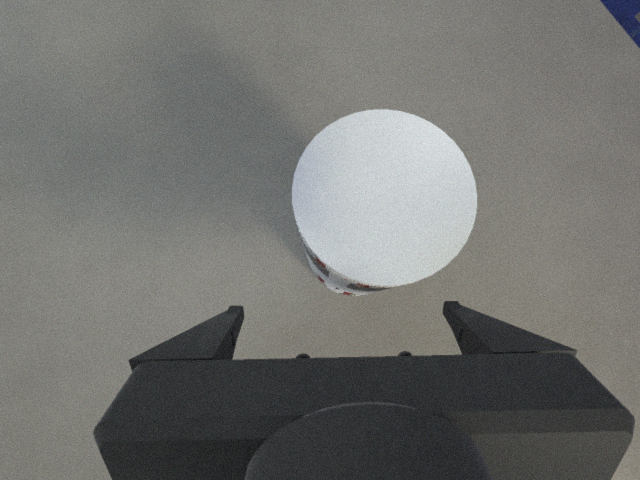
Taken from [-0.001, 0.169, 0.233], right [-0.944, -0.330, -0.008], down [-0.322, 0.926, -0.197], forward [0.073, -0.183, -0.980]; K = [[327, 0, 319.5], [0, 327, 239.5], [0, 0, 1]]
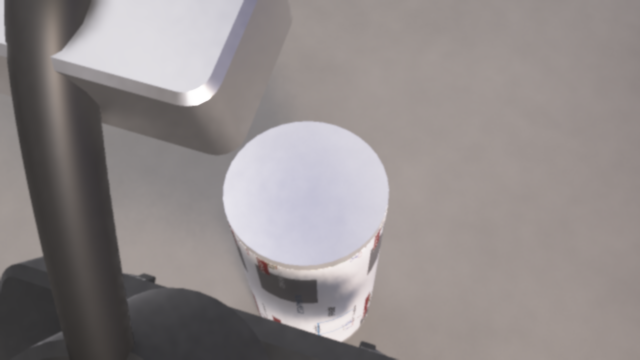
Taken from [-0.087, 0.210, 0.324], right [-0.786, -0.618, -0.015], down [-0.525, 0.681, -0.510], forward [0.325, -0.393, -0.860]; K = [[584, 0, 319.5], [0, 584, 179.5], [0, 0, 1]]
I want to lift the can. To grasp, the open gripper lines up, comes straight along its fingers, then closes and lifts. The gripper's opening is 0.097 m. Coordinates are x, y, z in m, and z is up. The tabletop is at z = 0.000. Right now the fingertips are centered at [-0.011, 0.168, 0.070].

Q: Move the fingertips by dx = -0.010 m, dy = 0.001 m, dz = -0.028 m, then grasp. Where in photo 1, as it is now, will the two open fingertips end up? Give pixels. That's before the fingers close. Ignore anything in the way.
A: [272, 317] and [442, 314]

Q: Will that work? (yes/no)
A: no
